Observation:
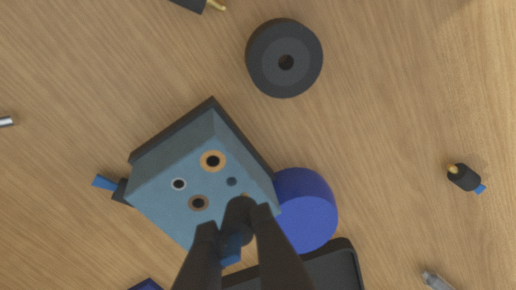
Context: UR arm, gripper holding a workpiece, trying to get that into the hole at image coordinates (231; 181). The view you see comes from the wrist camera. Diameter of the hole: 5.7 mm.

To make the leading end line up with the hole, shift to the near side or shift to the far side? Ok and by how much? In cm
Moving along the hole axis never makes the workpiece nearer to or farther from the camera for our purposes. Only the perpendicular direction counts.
Near side, 0.17 cm
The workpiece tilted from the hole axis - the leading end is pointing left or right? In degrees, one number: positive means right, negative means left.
14
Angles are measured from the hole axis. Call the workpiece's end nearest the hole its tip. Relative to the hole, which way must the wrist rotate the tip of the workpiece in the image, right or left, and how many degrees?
Left, 14 degrees
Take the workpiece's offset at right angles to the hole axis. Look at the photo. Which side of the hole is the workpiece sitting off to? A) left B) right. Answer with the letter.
B
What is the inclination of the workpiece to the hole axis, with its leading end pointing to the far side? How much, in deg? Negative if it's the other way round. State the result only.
2
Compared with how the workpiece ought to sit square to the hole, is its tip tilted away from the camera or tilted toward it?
Away from the camera
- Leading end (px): (244, 195)
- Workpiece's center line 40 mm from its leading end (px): (231, 256)
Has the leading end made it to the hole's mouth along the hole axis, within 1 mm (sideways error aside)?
No
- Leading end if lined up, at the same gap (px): (233, 194)
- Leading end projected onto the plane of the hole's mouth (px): (242, 182)
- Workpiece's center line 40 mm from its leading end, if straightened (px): (256, 256)
